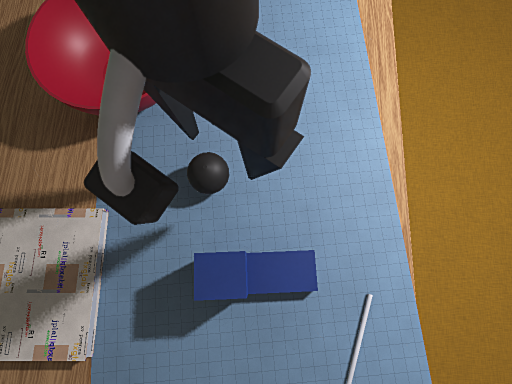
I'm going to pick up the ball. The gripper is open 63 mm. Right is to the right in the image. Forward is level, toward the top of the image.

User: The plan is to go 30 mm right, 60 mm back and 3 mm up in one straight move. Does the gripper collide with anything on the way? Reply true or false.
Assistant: false
